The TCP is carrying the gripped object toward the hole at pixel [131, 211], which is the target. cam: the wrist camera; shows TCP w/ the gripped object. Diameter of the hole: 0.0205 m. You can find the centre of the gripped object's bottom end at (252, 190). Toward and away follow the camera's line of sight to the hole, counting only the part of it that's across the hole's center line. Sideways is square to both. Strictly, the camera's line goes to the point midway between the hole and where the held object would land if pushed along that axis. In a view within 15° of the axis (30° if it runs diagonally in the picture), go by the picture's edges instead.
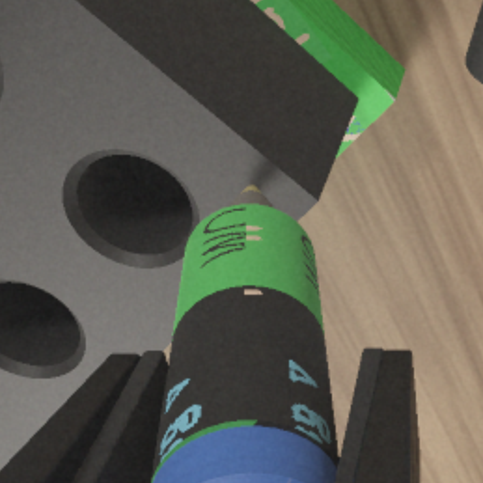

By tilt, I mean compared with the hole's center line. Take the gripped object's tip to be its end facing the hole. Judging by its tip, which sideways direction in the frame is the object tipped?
Left
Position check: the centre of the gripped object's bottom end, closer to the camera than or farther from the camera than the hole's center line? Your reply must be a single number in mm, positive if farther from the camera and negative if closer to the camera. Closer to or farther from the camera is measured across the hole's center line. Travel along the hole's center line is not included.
-17.3
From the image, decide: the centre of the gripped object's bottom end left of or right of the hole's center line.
right
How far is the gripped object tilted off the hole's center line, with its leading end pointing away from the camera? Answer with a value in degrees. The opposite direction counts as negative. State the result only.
13
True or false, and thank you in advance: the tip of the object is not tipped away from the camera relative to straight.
False
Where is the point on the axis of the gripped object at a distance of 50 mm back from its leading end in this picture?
(250, 335)
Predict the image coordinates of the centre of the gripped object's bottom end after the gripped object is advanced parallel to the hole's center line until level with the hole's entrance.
(252, 189)
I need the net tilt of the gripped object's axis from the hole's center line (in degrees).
15 degrees
